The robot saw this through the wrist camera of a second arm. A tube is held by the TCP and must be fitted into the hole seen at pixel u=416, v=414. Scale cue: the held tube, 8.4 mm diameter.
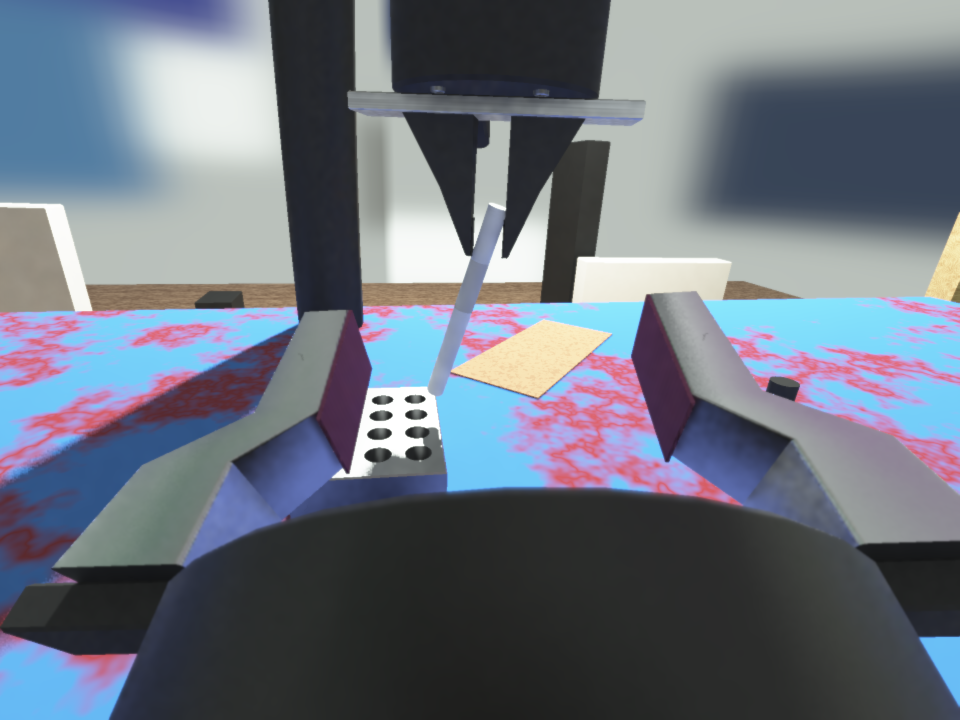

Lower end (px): x=434, y=391
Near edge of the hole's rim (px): x=415, y=420
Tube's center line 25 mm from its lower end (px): x=449, y=348
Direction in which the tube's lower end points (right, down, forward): [-0.32, 0.83, 0.45]
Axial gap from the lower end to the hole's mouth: 13.4 mm
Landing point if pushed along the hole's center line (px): x=434, y=415
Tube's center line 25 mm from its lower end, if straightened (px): x=435, y=343
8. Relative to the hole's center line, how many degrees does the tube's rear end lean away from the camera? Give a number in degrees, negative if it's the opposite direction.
-8
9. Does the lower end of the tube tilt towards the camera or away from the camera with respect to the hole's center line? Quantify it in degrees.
8 degrees away
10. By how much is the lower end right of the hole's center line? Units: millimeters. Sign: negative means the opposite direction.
9.1
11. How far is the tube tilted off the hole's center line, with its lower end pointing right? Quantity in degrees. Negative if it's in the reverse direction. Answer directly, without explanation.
-15
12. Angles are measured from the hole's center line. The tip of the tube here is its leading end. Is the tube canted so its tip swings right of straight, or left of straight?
Left
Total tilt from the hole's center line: 17 degrees
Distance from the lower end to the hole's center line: 9.3 mm
